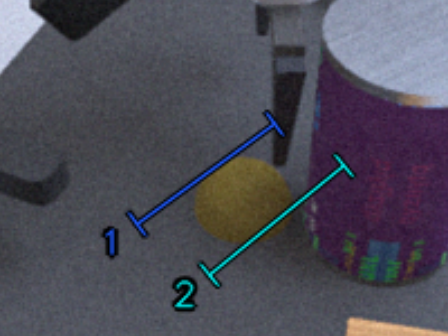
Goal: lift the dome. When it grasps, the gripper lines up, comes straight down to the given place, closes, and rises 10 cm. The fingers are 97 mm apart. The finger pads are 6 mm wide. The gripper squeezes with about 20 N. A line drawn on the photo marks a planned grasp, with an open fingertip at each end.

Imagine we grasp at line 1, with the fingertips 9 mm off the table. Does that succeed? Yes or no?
No
